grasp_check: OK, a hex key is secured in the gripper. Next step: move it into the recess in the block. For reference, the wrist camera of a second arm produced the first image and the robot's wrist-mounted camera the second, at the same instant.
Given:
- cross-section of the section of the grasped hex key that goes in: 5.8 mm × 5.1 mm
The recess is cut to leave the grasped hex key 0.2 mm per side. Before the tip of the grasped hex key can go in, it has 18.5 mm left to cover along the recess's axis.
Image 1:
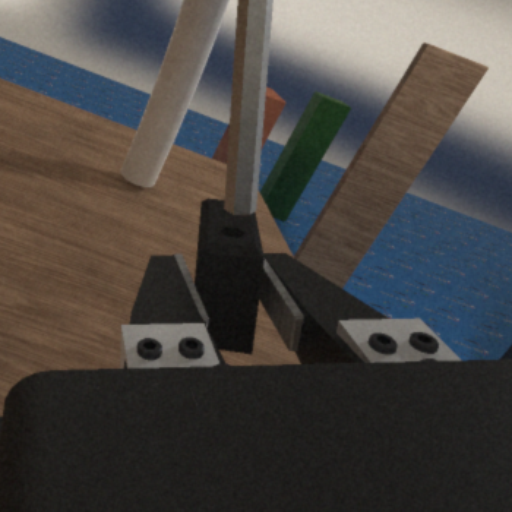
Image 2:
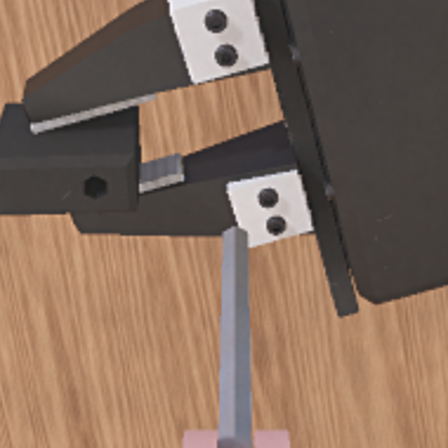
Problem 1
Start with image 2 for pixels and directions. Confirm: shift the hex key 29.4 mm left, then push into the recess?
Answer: No. Tilt the hex key's tail end 3° right, pivoting on its tip. Turn it 4° clockwise, as seen from its tail end. Then make that move, and guide it straight in.
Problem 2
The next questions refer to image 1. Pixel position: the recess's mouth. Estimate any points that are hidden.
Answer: (232, 232)
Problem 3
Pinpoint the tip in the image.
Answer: (239, 211)
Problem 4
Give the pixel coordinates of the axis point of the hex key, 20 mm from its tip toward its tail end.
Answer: (247, 106)
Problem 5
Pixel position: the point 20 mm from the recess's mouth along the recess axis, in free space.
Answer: (240, 156)
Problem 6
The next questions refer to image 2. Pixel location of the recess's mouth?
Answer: (95, 187)
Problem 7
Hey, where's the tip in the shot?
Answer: (235, 236)
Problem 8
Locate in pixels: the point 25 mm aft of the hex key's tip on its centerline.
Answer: (235, 318)
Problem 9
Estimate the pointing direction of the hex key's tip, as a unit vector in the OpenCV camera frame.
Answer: [-0.03, -0.53, 0.85]
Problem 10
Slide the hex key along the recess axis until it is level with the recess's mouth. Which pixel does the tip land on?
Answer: (230, 188)
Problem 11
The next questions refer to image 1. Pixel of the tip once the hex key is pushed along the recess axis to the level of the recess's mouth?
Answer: (230, 296)
